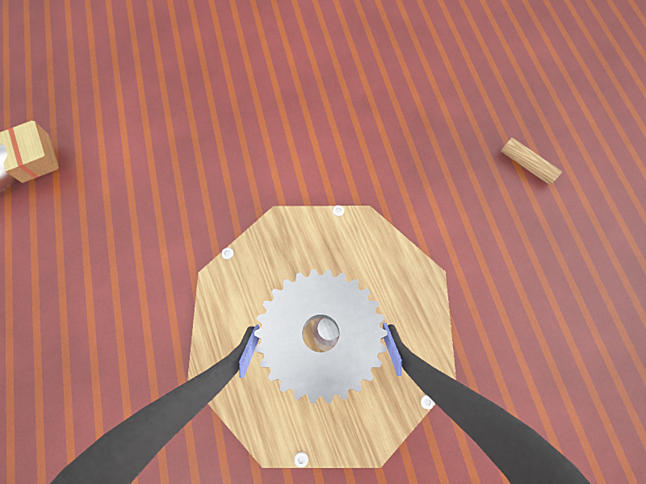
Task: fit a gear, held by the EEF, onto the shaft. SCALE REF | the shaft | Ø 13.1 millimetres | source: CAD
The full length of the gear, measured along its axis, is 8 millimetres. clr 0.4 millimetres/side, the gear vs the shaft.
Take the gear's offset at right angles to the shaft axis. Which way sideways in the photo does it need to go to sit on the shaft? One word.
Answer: right
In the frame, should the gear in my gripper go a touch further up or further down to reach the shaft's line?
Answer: up
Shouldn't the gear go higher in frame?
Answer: Yes
